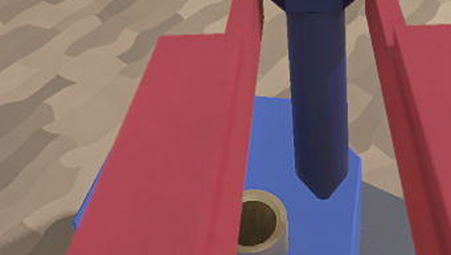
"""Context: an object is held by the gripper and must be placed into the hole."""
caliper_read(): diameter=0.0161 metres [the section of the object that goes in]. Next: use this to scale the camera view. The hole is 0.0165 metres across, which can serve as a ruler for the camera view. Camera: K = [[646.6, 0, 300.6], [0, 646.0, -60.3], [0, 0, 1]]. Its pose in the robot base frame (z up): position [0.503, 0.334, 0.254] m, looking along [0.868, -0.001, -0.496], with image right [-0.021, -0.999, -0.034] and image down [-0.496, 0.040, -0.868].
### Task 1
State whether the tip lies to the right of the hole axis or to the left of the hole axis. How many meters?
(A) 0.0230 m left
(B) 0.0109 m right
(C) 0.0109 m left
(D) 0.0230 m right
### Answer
D
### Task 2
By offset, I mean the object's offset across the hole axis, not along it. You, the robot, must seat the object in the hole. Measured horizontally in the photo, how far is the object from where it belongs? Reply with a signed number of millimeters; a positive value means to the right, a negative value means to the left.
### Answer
+23.0 mm
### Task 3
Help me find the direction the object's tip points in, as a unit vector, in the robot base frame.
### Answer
[-0.17, -0.01, -0.99]
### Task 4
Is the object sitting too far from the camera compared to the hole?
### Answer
No
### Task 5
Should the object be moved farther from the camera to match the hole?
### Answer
Yes
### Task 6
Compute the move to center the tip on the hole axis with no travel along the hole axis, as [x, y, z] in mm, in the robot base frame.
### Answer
[1.5, 23.1, 0.0]
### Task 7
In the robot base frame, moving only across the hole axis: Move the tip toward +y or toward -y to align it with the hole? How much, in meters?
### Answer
0.0231 m +y
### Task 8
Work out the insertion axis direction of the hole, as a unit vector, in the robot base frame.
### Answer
[0.00, 0.00, -1.00]
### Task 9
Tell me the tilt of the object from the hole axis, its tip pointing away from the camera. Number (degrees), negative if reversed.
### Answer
-10
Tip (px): [323, 194]
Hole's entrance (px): [250, 219]
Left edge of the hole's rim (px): [224, 222]
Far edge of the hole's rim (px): [250, 198]
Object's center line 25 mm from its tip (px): [320, 125]
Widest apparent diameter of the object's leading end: 16 px
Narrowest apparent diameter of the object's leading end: 11 px
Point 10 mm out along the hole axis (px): [248, 198]
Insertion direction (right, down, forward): [0.03, 0.87, 0.50]
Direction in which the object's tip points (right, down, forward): [0.05, 0.94, 0.34]
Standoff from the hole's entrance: 0.0125 m
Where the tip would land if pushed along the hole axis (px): [323, 221]
